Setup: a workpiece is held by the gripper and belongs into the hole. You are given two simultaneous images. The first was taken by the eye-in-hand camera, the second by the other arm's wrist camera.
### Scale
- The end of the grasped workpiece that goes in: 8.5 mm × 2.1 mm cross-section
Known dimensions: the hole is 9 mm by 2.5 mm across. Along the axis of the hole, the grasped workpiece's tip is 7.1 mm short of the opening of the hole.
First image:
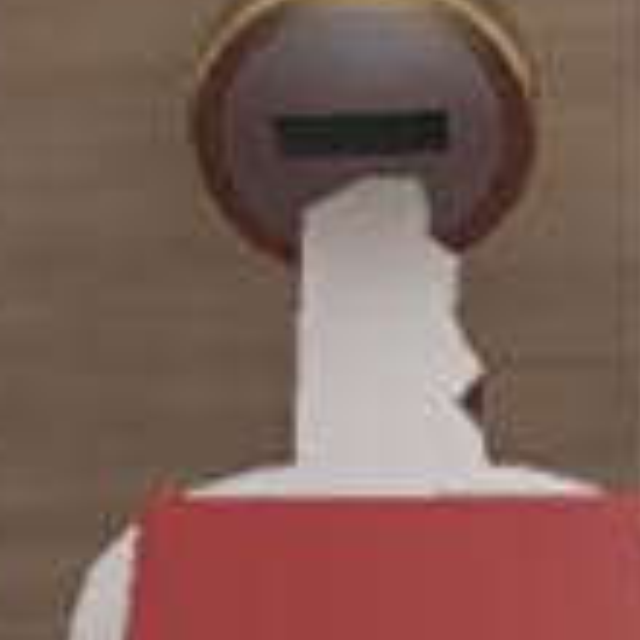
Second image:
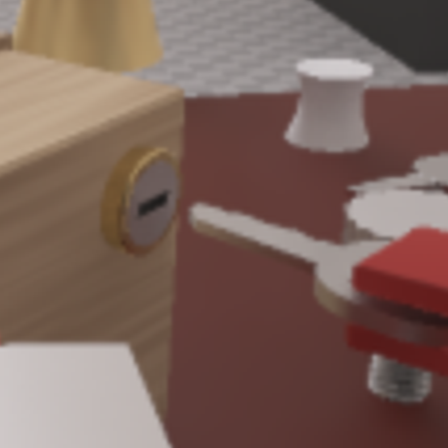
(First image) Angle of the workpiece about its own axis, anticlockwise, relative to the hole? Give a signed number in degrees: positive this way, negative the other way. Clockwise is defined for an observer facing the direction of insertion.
-2
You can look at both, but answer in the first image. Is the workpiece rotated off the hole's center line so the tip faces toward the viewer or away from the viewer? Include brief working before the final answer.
If it were straight, the workpiece would be seen about 28° from end-on
It's seen about 32° from end-on
Its tail end leans 32 - 28 = 4° away from the viewer, so its tip points toward the viewer
Final answer: toward
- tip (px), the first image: (392, 196)
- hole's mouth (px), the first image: (362, 134)
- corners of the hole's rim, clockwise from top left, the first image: (273, 115), (448, 109), (450, 153), (276, 158)
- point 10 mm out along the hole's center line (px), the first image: (361, 226)
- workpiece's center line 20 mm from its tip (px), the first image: (394, 432)
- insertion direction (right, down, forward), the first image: [0.01, -0.37, 0.93]
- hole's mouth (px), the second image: (152, 204)
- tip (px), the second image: (194, 211)
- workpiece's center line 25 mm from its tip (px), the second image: (334, 262)
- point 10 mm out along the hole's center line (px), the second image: (204, 219)
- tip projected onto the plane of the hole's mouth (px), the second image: (158, 201)
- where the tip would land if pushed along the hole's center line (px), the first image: (391, 132)
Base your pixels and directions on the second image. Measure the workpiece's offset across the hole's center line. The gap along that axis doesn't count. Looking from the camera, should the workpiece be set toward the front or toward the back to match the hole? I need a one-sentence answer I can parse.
It should be set toward the front.
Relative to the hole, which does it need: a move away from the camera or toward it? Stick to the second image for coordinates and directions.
toward
